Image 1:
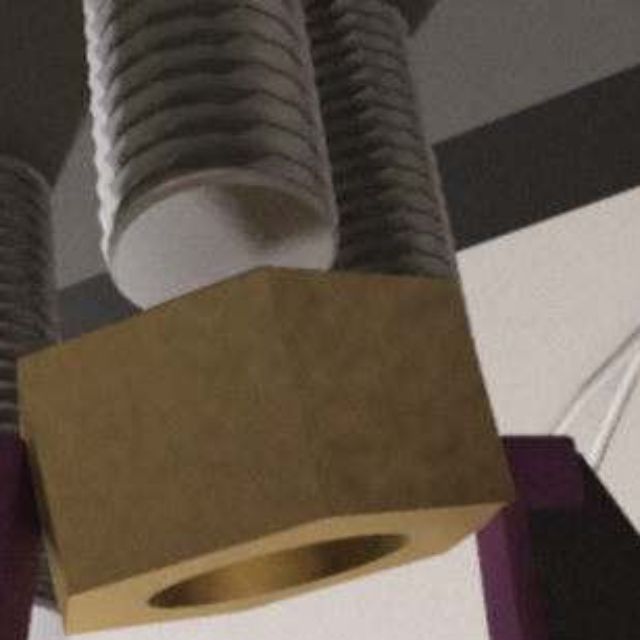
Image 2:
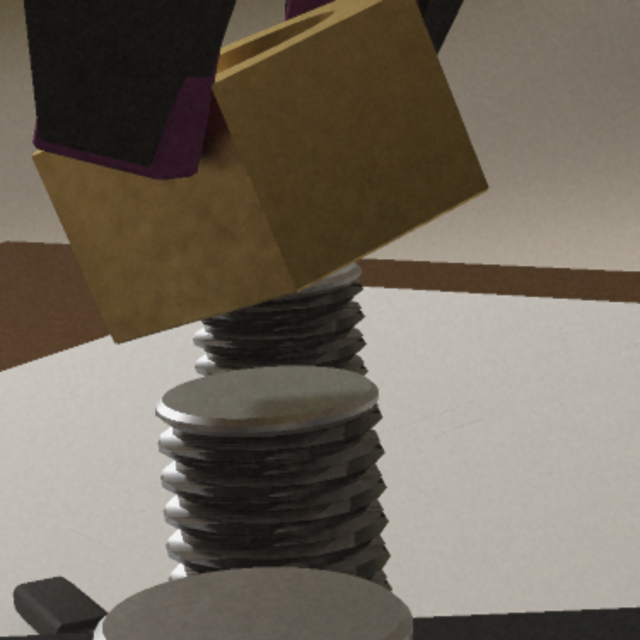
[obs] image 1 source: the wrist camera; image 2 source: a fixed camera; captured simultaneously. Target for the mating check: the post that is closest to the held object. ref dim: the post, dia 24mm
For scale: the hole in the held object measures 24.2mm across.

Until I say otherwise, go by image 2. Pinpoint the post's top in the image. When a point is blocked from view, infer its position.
(265, 391)
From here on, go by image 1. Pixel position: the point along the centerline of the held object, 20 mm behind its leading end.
(277, 568)
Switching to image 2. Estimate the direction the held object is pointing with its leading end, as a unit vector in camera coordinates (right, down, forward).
[0.42, 0.88, 0.21]
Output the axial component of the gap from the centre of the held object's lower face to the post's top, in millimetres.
14.7 mm
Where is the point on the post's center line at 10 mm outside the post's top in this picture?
(259, 297)
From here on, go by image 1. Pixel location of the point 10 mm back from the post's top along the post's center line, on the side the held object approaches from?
(234, 342)
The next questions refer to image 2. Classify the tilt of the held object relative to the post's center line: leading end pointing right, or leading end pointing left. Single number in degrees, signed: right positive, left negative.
19
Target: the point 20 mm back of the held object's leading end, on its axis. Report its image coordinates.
(221, 66)
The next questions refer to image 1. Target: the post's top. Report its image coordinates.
(224, 259)
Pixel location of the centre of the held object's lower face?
(226, 359)
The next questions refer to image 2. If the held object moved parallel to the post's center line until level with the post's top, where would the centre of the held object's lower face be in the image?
(306, 389)
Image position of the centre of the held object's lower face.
(298, 250)
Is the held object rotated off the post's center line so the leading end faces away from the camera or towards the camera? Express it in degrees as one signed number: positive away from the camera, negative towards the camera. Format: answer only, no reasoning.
0
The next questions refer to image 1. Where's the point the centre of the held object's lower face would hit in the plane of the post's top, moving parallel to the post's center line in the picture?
(210, 233)
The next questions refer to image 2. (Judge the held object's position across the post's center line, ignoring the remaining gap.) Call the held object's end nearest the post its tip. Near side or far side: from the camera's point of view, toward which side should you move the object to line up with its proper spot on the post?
Far side
